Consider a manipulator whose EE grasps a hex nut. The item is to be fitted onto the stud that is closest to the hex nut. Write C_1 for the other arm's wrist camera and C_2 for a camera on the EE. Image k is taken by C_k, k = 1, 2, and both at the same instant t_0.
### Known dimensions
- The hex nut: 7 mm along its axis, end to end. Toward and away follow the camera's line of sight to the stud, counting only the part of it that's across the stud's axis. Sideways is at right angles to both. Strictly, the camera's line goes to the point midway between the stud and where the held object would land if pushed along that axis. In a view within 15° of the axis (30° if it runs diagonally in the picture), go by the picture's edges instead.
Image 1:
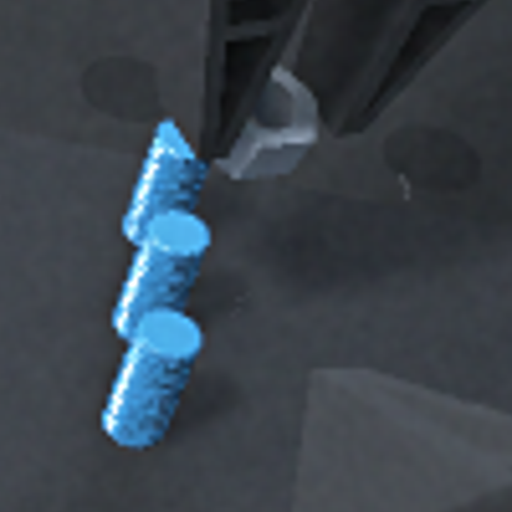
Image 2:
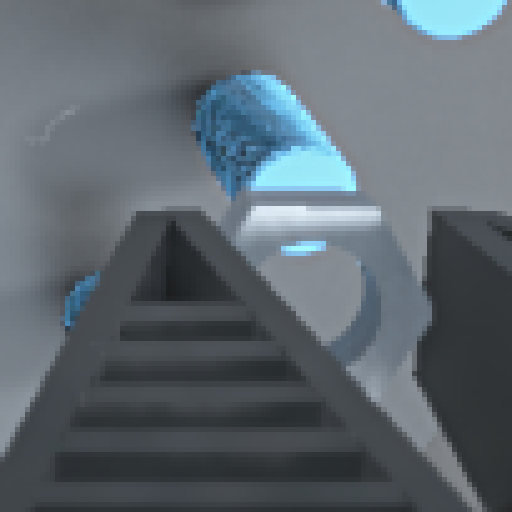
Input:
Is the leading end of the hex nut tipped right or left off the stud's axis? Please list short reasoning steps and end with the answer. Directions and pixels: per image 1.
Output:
Leading end at (239, 137)
10 mm back along its center line: (276, 85)
If it were straight, that would be at (263, 76)
The difference has a component of 15.4 px right
At about 8.72 px/mm, that's 15.4 / 8.72 = 1.8 mm
Its rear end leans asin(1.8 / 10) = 10° that way, so its leading end points left
Answer: Left
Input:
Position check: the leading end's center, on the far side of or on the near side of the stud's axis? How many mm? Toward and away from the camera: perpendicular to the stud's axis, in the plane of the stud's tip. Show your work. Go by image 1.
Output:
Image 1: leading end at (239, 137), stud at (179, 231)
Image 2: leading end at (295, 287), stud at (301, 201)
Let g be the gap along the axis, d the offset away from image 1's camera, and s the offset to the right in image 1
s ≈ 2.7 mm
In image 1 it looks 13.1 mm out along the axis: 0.73 g + 0.68 d = 13.1
In image 2 it looks -3.3 mm across the axis (right is positive): -0.98 d - 0.22 s = -3.3
Solving: g = 15.4 mm, d = 2.8 mm
Answer: 2.8 mm to the far side
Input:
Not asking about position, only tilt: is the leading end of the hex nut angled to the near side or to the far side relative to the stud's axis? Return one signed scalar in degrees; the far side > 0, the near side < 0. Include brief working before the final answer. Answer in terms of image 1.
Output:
Leading end at (239, 137)
10 mm back along its center line: (276, 85)
If it were straight, that would be at (263, 76)
The difference has a component of 2.8 px to the near side
At about 5.49 px/mm, that's 2.8 / 5.49 = 0.5 mm
Its rear end leans asin(0.5 / 10) = 3° that way, so its leading end points to the far side
Answer: 3
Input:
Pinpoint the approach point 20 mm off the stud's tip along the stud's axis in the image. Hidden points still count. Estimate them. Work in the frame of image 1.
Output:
(223, 116)
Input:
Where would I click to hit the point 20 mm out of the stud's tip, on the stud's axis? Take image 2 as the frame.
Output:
(376, 308)
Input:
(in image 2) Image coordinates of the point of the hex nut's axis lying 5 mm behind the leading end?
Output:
(307, 304)
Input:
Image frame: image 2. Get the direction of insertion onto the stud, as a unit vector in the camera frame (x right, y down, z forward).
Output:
[0.00, -0.35, 0.94]
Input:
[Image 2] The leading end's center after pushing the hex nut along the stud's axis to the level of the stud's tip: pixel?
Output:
(244, 207)
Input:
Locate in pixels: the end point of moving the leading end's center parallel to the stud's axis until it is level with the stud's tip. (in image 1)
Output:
(205, 224)
